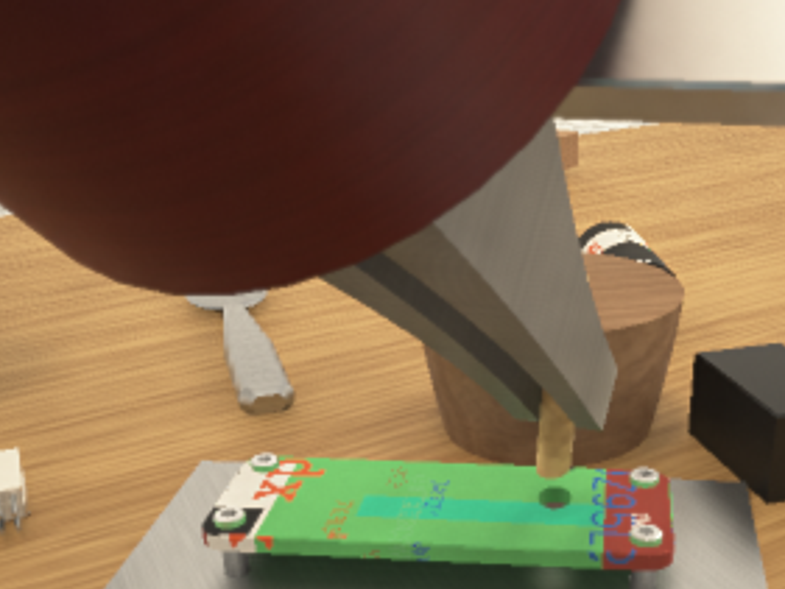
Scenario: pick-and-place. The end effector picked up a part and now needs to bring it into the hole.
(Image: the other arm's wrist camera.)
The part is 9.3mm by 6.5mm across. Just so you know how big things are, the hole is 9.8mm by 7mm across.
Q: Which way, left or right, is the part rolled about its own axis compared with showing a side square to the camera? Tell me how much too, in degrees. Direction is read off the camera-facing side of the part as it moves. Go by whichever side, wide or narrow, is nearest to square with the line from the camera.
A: Unclear from this view: probably between 36° left and 7° left. I'd look again from closer, or from another side.
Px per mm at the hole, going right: 4.9
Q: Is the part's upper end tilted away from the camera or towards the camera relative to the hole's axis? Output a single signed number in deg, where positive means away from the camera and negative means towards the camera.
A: -3
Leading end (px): (553, 467)
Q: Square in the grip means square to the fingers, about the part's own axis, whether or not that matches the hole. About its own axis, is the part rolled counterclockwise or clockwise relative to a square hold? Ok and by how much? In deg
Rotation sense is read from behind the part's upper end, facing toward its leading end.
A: Unclear from this view: somewhere between 3° clockwise and 25° counterclockwise. I'd look again from closer, or from another side.
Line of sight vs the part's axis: 61°
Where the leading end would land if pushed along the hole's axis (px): (552, 509)
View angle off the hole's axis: 62°
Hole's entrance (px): (554, 497)
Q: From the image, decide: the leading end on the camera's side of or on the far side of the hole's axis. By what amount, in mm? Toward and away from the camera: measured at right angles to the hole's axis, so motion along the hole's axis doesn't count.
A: Camera's side, 5.1 mm
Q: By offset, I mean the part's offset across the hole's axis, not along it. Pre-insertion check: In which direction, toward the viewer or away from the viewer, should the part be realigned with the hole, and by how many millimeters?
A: Away from the viewer, 5.1 mm
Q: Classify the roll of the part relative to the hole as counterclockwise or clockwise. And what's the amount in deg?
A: Unclear from this view: probably between 26° clockwise and 3° counterclockwise. I'd look again from closer, or from another side.
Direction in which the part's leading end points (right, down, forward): [-0.06, 0.85, 0.53]
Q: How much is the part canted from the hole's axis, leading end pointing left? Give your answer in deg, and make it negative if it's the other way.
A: 4
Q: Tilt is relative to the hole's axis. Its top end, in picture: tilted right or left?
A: right
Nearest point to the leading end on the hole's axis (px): (555, 456)
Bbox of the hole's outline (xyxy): [537, 486, 571, 508]
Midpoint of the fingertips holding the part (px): (568, 397)
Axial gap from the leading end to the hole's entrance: 9.4 mm
